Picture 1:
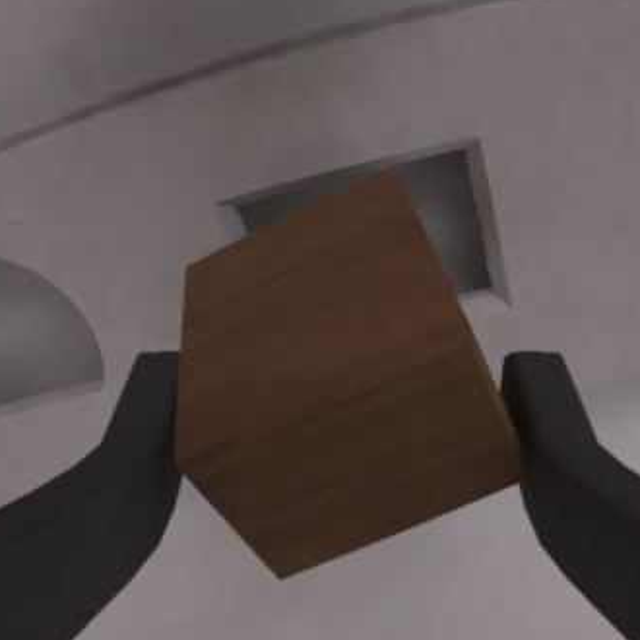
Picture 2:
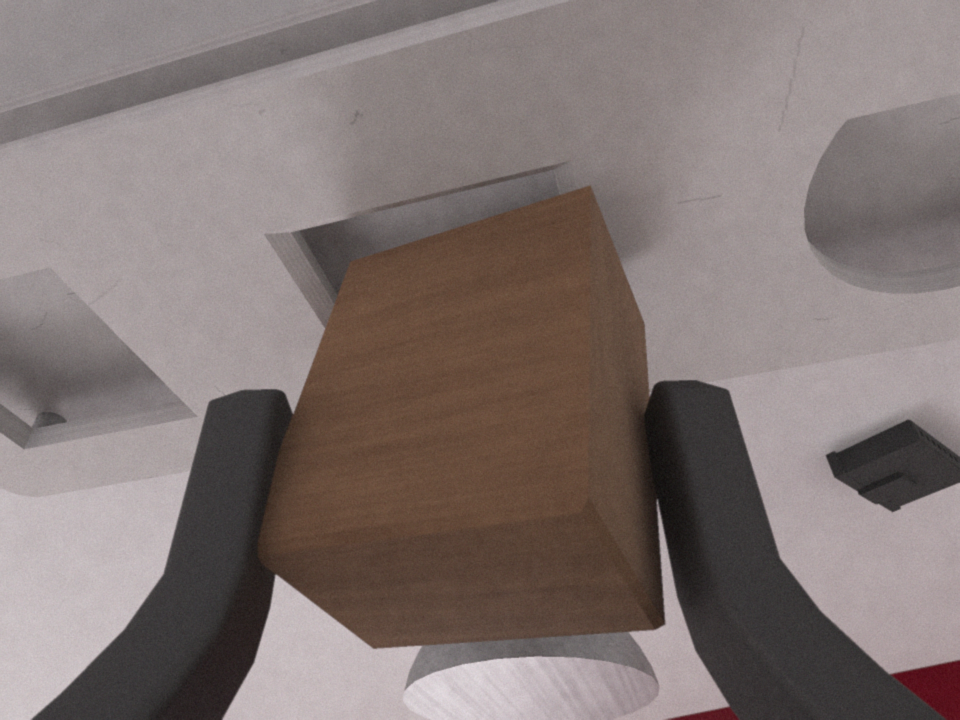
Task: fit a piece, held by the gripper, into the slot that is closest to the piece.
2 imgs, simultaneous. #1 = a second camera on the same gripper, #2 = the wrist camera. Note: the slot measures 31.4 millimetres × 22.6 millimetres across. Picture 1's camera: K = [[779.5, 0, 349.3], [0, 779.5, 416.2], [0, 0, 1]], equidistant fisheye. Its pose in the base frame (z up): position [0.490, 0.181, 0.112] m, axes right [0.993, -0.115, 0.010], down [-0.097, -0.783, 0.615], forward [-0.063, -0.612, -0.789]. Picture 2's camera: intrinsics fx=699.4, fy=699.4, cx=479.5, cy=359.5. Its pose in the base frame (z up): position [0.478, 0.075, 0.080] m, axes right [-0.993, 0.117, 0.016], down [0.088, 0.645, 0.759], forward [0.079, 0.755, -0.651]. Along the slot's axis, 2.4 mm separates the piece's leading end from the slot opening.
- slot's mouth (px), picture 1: (369, 256)
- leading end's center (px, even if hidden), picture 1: (321, 274)
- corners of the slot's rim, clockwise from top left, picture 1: (231, 212), (466, 153), (496, 301), (283, 350)
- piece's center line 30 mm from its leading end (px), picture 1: (352, 419)
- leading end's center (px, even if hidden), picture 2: (499, 288)
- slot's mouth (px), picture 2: (446, 284)
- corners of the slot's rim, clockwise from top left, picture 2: (287, 243), (555, 180), (586, 320), (363, 364)
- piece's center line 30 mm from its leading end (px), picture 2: (469, 506)
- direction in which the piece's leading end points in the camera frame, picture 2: [0.11, -0.73, 0.68]
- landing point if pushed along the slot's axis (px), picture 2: (499, 275)
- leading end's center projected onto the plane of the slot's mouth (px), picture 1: (321, 266)

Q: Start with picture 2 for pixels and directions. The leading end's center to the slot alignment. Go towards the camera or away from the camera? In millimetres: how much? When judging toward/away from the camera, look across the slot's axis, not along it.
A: away, 1 mm

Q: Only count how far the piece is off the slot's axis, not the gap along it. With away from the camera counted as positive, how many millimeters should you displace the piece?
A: 1 mm

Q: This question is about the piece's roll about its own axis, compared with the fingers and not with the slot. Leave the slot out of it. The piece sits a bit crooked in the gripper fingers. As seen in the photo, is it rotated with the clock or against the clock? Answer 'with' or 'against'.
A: against

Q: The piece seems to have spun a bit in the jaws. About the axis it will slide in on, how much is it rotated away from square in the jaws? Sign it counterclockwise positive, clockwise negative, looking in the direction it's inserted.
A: 25°

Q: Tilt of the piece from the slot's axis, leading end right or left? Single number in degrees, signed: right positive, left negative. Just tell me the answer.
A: 7

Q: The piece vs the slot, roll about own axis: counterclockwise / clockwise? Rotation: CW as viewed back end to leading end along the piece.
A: counterclockwise

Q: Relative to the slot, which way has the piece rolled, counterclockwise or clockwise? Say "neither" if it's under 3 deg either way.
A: counterclockwise

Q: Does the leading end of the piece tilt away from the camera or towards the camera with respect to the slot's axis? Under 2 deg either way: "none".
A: away
